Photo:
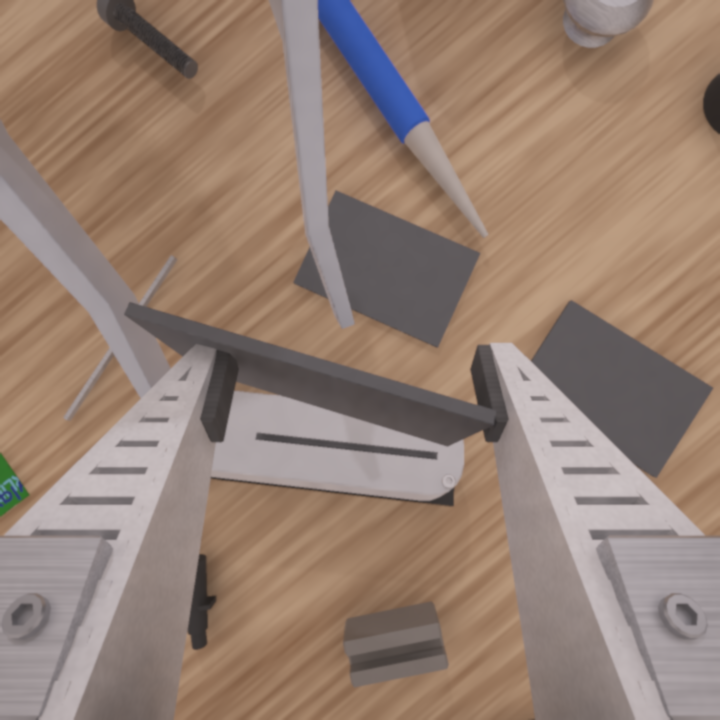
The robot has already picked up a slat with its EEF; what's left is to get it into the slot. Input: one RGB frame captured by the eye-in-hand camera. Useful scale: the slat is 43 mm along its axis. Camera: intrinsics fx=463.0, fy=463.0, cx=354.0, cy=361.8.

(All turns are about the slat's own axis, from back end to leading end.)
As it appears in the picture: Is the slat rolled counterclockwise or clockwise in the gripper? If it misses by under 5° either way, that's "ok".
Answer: clockwise
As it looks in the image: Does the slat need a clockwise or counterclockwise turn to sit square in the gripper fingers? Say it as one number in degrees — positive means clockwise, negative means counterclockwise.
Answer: -17
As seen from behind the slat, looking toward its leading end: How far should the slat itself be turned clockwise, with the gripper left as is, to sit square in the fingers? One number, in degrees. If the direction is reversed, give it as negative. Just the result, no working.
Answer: -17
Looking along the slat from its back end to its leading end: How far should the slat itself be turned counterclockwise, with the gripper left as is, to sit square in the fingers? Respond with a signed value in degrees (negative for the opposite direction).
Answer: +17
